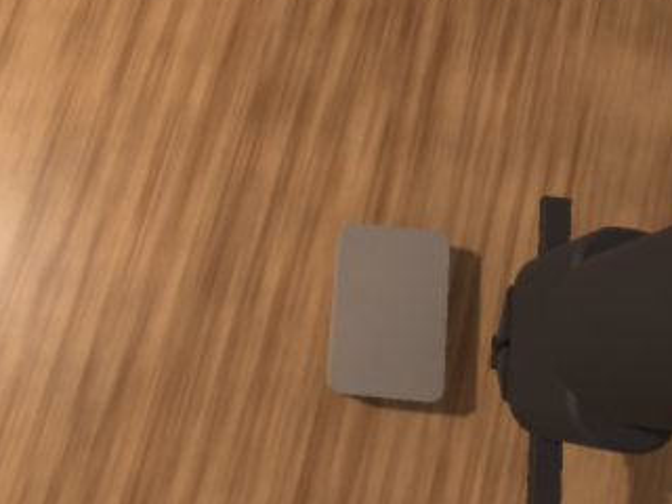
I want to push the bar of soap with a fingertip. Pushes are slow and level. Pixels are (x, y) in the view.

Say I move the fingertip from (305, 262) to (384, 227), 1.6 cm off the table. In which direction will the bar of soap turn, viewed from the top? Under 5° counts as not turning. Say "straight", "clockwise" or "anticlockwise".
clockwise
